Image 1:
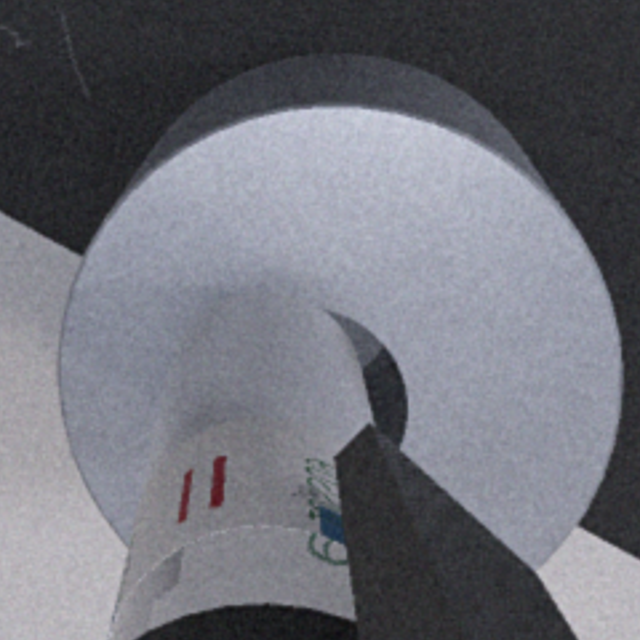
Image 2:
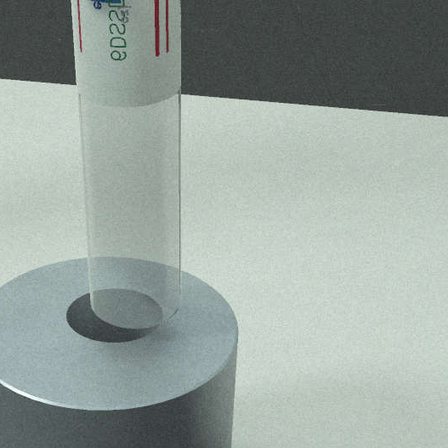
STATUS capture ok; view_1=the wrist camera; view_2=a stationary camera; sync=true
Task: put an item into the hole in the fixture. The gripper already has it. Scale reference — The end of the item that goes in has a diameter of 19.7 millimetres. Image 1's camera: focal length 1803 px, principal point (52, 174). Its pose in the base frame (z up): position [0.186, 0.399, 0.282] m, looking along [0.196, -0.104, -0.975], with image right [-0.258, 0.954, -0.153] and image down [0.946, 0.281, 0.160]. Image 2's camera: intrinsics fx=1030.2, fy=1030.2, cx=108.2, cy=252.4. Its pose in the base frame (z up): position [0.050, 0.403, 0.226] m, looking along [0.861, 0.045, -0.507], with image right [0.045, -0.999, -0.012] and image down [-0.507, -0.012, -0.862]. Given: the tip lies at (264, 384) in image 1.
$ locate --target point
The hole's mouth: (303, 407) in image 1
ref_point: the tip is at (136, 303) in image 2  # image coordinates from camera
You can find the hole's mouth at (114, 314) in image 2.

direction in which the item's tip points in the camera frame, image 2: [0.04, 0.84, 0.55]

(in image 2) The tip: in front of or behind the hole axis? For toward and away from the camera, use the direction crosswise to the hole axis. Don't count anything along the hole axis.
in front

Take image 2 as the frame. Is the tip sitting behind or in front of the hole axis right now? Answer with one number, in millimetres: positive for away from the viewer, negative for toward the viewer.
-2.6

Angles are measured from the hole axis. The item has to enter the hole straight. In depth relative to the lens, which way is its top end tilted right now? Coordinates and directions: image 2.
Toward the lens

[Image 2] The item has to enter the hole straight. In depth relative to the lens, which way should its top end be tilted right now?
Away from the lens
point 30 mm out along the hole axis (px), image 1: (298, 504)
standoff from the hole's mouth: 4.5 mm
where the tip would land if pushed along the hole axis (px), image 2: (136, 321)
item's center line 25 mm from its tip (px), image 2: (132, 204)

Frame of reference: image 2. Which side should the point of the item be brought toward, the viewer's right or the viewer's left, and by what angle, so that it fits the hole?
The viewer's left, 2°

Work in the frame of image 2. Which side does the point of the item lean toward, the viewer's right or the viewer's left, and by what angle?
The viewer's right, 2°

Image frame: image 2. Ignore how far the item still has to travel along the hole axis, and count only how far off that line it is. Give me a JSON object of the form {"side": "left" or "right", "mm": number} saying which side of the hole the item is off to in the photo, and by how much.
{"side": "right", "mm": 4.7}

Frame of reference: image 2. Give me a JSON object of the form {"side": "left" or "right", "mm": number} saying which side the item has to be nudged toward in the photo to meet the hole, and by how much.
{"side": "left", "mm": 4.7}
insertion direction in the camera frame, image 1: [0.15, -0.16, 0.98]
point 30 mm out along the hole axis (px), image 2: (113, 193)
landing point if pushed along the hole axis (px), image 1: (266, 372)
